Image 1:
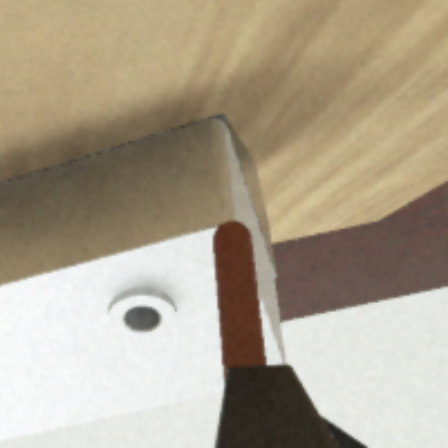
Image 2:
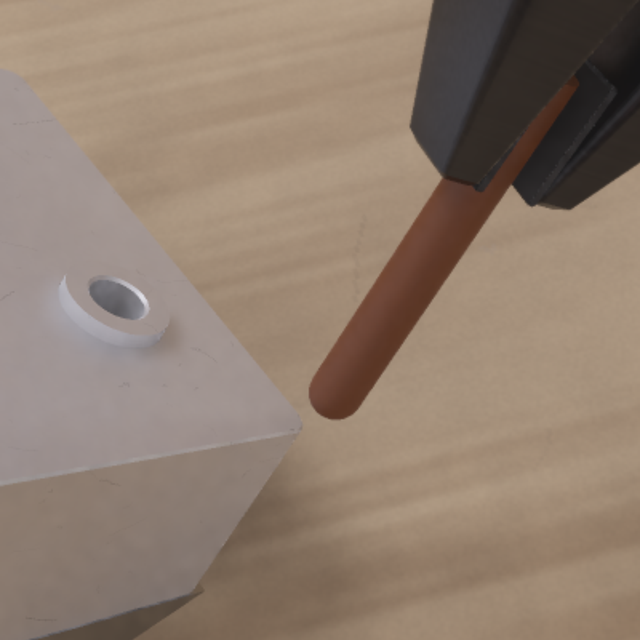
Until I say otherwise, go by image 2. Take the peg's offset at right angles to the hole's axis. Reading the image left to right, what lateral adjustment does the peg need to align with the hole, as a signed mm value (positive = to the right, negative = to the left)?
-26.5 mm
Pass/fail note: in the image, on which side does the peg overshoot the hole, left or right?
Right
